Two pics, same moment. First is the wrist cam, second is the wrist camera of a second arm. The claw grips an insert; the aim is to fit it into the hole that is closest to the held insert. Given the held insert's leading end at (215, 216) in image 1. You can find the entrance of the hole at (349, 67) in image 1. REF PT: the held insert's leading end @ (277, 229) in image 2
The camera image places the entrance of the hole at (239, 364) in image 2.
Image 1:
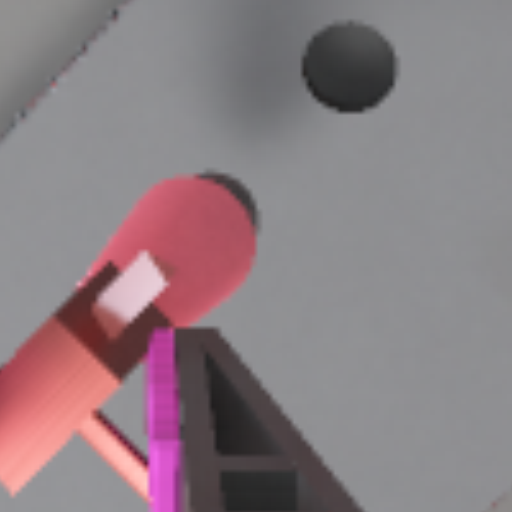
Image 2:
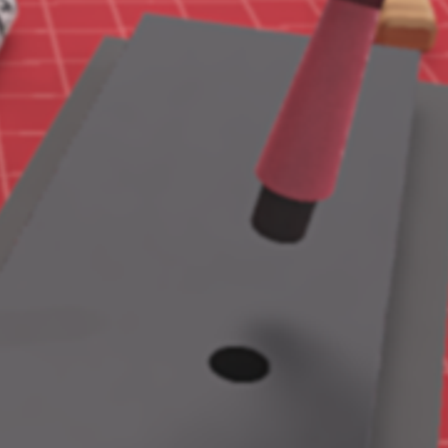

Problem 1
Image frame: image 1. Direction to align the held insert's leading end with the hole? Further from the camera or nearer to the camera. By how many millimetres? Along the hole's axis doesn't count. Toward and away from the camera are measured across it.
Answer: 15.0 mm nearer

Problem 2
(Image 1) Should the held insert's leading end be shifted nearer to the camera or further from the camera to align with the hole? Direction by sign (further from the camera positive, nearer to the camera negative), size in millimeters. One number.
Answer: -15.0

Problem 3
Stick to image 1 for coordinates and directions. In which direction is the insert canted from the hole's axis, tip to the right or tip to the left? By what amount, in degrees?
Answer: 9° right

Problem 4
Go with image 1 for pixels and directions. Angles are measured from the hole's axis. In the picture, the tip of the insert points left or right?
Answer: right

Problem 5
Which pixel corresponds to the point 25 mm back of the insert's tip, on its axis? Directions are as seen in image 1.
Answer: (149, 284)

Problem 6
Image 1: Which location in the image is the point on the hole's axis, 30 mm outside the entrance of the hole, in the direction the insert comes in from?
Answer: (336, 145)

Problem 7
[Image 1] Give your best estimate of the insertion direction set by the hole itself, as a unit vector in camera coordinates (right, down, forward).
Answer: [0.15, -0.18, 0.97]

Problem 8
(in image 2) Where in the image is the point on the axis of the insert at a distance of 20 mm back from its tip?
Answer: (312, 125)

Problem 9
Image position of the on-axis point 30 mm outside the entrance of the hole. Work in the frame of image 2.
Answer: (261, 211)

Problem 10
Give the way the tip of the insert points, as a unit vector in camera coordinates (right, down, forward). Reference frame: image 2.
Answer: [-0.19, 0.79, 0.58]

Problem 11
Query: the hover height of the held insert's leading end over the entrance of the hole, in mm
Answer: 16.3

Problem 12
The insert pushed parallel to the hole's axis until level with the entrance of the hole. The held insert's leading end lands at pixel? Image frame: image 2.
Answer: (265, 307)

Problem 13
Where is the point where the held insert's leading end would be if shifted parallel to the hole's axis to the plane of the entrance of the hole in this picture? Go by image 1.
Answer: (229, 169)
